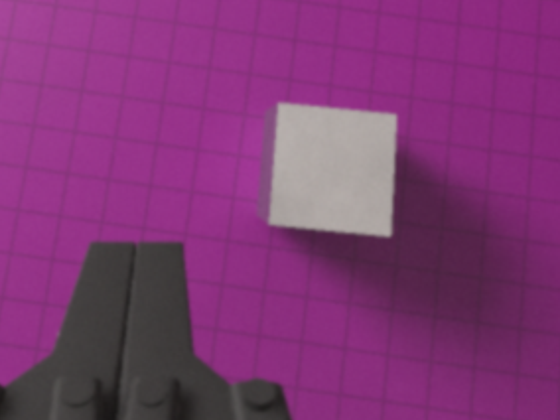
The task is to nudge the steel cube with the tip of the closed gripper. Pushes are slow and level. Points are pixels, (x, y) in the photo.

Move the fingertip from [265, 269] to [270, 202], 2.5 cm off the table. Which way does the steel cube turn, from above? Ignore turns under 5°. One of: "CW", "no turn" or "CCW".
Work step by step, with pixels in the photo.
In the photo, it goes mostly up.
The center of mass is at [321, 168].
The push's line passes left of the center of mass.
Pushing up, left of the center of mass, turns it clockwise.
Answer: CW
